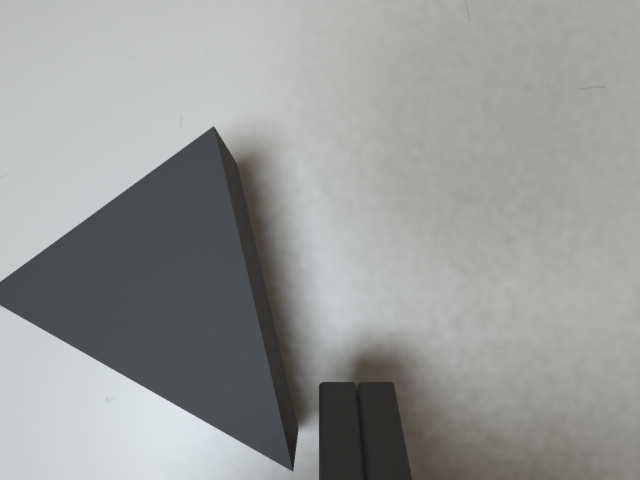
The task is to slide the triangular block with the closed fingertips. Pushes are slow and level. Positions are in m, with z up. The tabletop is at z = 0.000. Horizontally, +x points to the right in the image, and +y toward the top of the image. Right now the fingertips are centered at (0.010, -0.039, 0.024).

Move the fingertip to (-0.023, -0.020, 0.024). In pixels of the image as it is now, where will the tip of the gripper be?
(224, 325)

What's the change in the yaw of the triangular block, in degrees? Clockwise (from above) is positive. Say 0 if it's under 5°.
14
